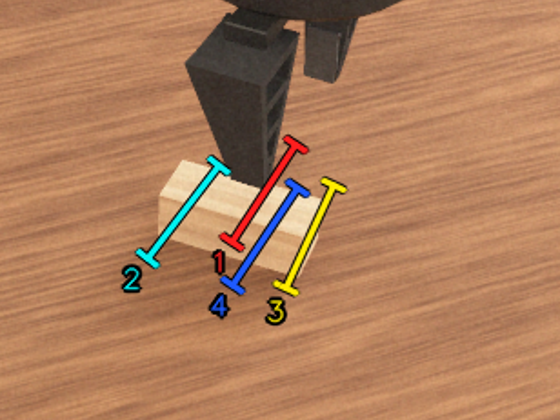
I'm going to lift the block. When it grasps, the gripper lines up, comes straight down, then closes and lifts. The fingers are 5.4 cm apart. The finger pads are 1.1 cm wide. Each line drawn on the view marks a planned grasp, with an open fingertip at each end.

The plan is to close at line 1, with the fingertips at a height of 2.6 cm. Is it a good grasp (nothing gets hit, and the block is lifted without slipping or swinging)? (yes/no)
no
